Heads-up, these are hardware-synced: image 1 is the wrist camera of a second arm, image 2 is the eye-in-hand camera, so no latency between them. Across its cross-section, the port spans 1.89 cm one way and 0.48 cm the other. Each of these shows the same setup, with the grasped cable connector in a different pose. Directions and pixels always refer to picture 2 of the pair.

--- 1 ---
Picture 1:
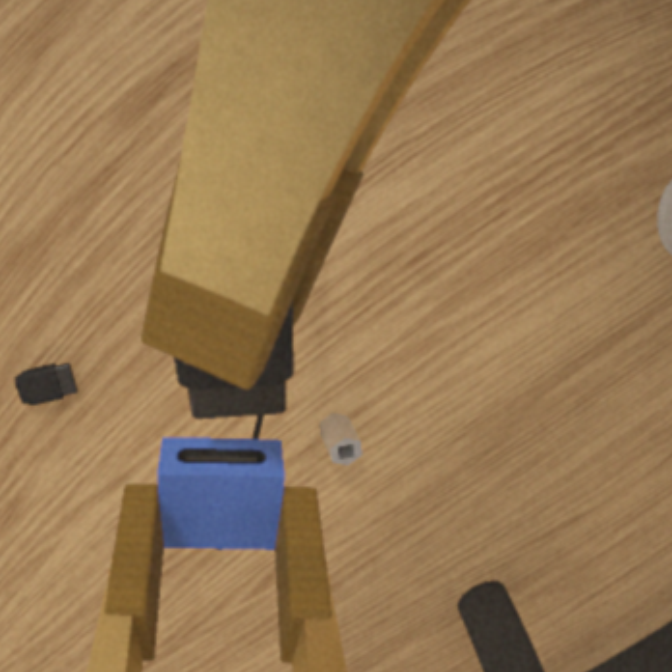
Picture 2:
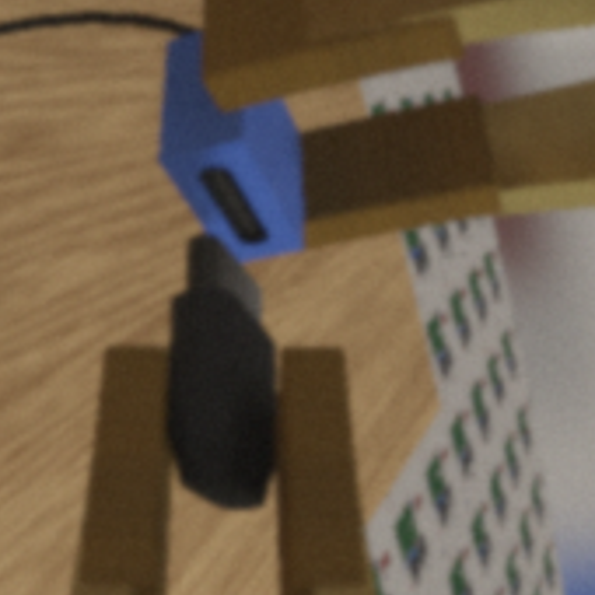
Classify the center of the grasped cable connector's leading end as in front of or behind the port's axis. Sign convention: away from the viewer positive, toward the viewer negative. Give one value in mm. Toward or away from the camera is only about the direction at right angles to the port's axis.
-3
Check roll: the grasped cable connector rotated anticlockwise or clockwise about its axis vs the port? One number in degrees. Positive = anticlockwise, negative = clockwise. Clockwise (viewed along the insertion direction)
0
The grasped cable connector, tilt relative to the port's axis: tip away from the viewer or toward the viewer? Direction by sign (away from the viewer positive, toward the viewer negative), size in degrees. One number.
-7
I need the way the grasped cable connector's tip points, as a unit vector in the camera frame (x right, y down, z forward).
[0.00, -0.97, 0.23]

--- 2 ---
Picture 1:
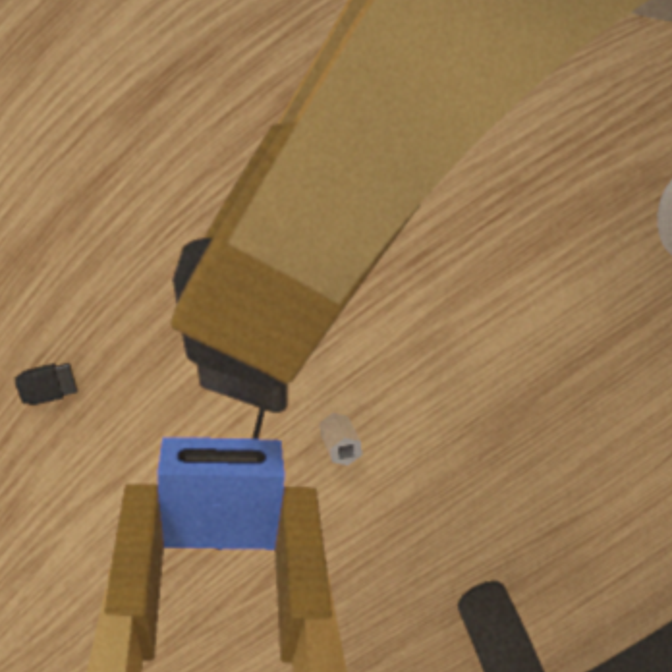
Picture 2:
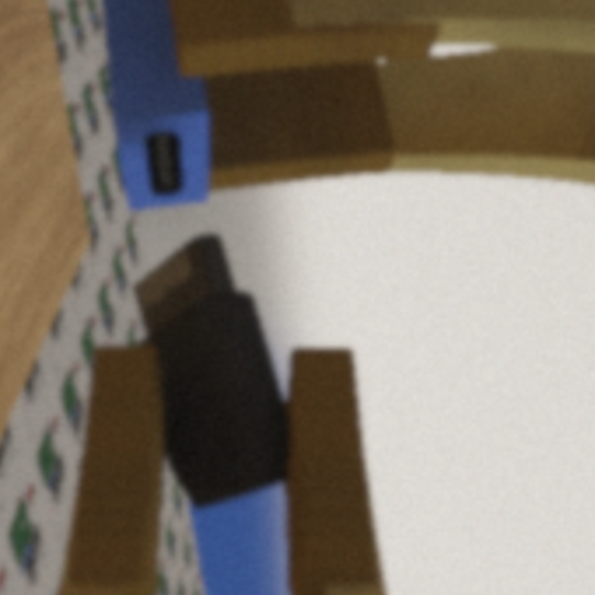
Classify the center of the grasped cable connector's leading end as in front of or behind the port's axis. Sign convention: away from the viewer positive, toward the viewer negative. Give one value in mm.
-4
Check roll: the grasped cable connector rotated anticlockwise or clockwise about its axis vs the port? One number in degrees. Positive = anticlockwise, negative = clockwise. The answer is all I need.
-31
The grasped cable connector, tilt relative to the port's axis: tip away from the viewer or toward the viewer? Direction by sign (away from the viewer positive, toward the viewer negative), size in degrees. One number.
-6
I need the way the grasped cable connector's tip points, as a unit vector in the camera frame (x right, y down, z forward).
[-0.27, -0.96, 0.02]

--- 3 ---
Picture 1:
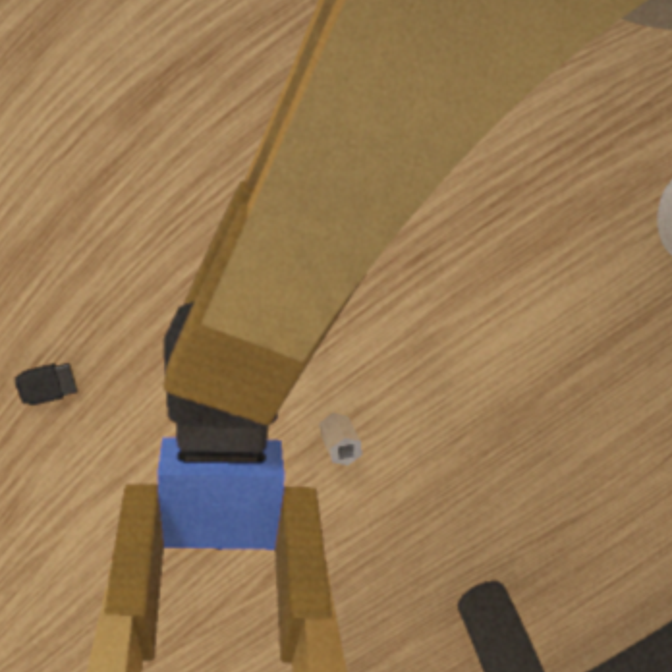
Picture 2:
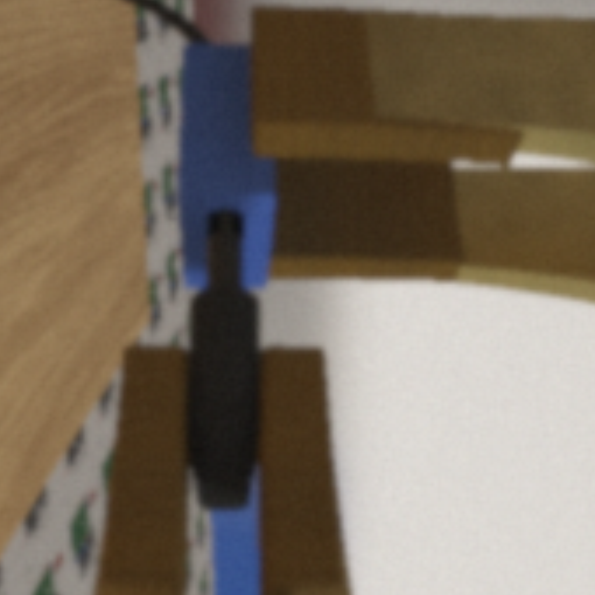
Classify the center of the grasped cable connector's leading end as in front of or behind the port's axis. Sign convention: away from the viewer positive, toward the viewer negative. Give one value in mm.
0
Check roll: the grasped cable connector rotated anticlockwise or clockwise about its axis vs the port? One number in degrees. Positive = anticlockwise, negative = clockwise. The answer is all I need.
0
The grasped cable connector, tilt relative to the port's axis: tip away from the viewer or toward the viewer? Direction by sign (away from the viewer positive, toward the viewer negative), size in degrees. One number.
0
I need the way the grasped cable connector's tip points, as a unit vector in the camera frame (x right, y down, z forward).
[0.00, -0.97, 0.23]

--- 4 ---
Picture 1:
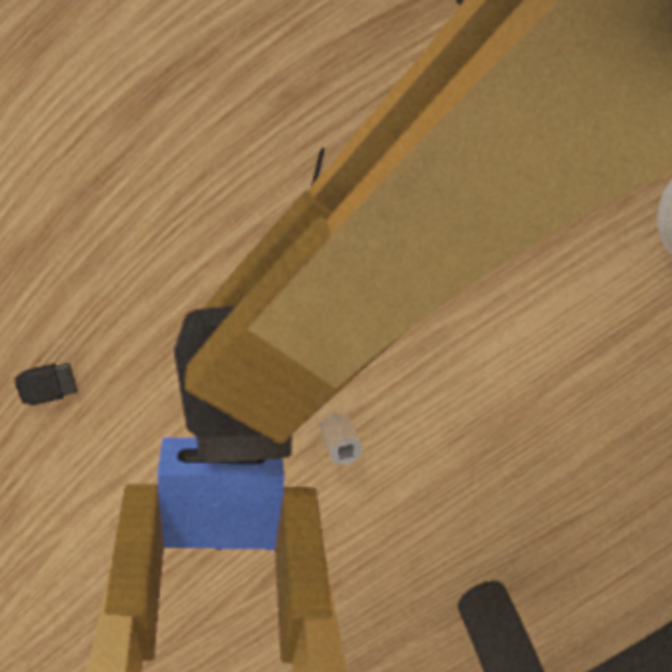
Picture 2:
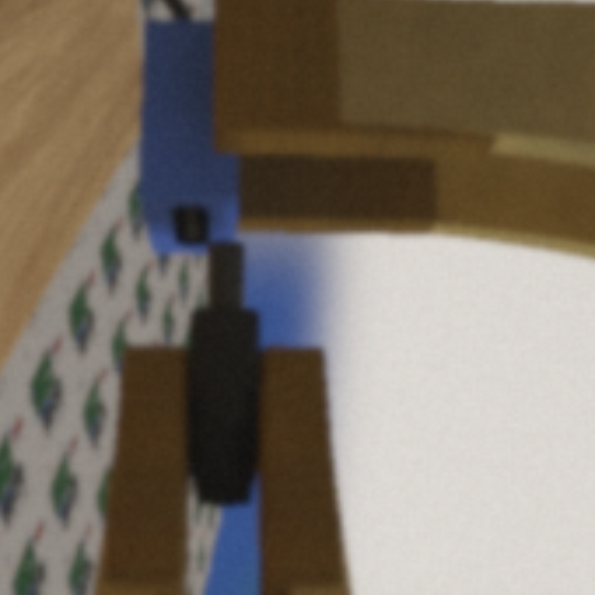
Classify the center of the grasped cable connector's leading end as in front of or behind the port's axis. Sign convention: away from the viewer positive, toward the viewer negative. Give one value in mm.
-5
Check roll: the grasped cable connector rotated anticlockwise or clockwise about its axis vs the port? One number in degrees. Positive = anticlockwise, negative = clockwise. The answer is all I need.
0
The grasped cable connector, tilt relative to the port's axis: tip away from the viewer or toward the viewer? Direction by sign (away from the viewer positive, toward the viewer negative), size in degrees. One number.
-6
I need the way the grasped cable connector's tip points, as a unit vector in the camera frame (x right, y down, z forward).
[0.01, -0.99, -0.10]

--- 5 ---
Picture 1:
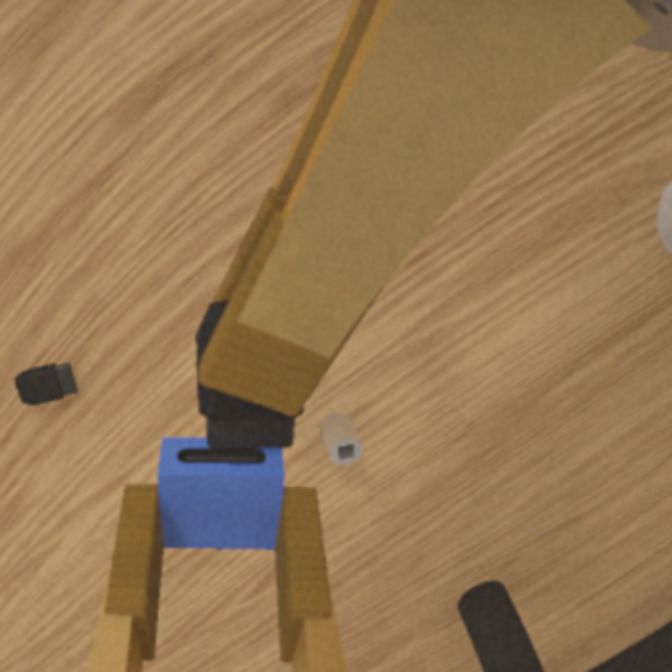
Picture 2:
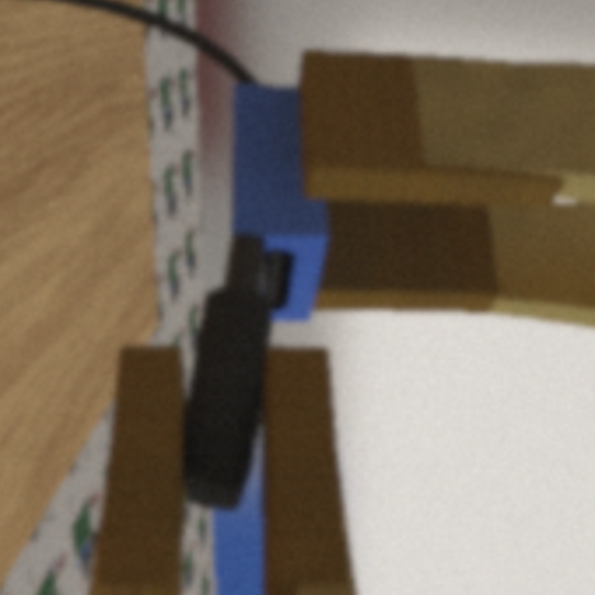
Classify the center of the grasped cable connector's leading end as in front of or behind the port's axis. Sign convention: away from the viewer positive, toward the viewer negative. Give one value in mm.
-6
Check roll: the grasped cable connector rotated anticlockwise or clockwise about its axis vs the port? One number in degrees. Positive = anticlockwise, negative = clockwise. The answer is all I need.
1
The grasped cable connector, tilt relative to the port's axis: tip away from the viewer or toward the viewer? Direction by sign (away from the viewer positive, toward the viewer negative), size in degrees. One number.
-1
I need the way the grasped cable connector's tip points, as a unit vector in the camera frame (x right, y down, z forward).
[0.14, -0.97, 0.20]

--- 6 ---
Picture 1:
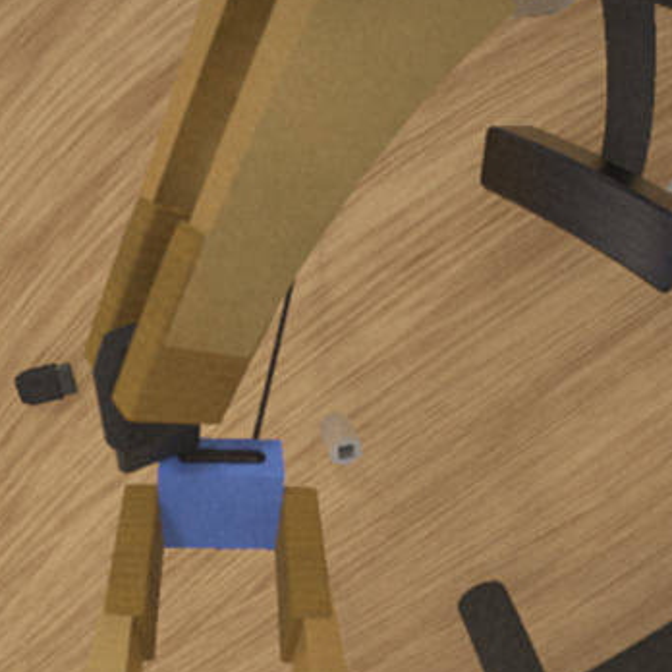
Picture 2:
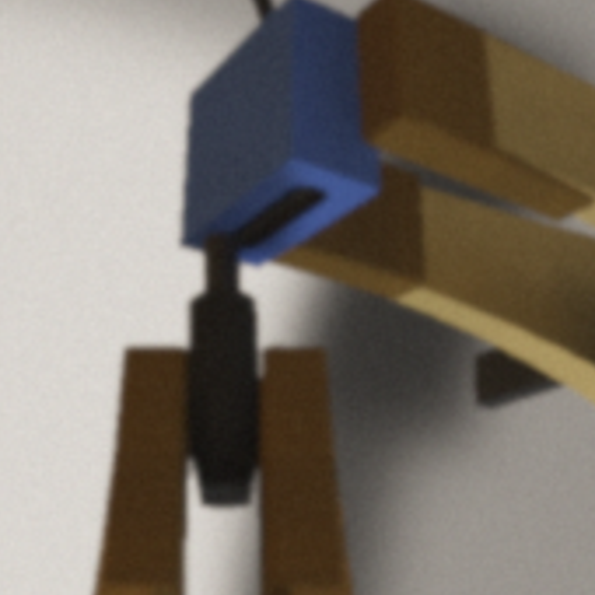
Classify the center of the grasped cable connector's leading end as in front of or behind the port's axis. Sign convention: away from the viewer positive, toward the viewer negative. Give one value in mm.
11
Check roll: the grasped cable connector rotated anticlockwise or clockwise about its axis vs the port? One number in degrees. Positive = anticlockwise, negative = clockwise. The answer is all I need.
30
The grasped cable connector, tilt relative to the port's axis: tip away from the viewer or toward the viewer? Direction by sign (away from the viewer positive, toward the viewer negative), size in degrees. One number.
-2
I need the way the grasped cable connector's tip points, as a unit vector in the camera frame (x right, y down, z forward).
[-0.02, -0.99, 0.16]
